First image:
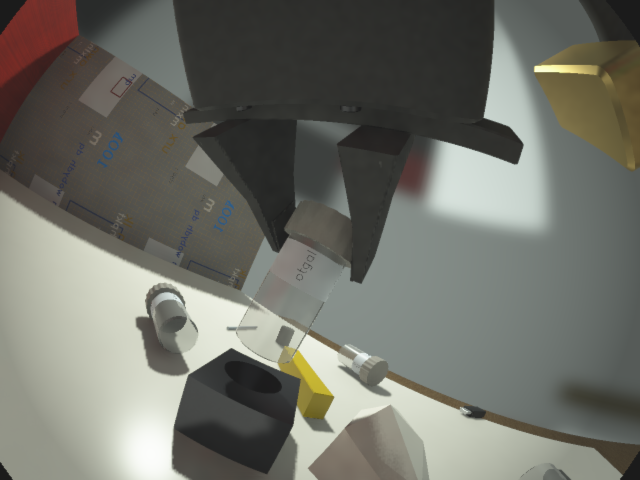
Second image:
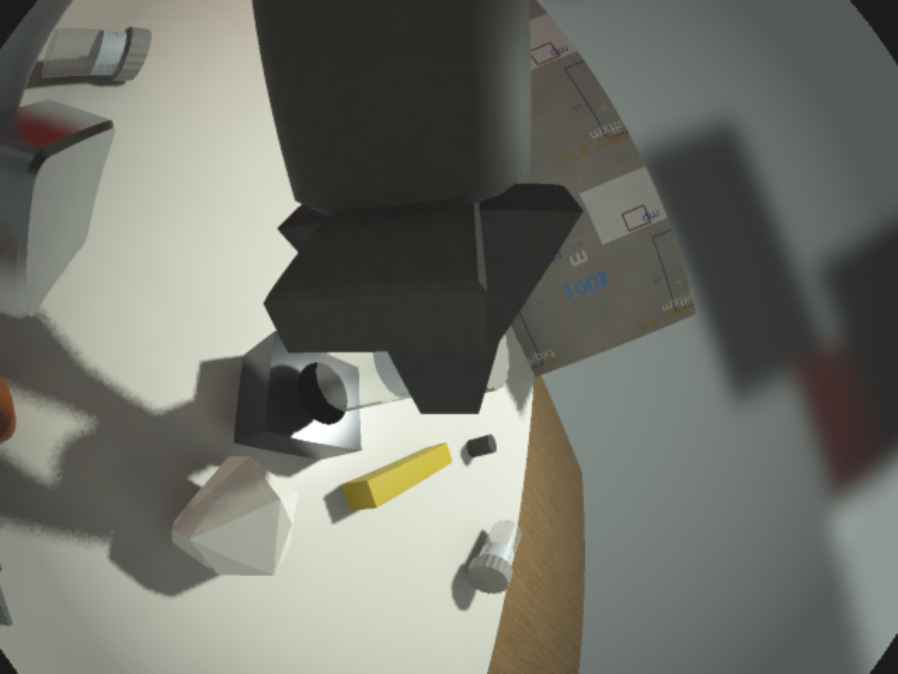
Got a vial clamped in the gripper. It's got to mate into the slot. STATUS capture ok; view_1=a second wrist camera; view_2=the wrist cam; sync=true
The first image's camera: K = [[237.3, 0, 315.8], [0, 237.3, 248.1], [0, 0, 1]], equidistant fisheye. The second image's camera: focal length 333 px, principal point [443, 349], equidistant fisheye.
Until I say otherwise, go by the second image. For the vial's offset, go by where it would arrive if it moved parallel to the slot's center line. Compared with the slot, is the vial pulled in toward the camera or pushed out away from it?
Pulled in

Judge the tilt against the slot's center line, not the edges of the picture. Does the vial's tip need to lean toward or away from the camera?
It needs to lean toward the camera.

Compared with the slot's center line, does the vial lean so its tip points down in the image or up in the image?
up

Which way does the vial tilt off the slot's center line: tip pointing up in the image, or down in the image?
up
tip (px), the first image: [262, 346]
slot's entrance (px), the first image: [253, 376]
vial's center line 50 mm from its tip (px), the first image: [317, 249]
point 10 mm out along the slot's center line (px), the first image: [260, 359]
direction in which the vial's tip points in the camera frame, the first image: [-0.49, 0.86, -0.13]
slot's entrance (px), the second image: [323, 393]
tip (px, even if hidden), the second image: [342, 377]
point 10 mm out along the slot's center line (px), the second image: [338, 387]
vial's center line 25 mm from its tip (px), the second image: [387, 363]
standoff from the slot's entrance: 17.7 mm
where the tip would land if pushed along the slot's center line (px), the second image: [316, 389]
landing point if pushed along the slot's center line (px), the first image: [249, 378]
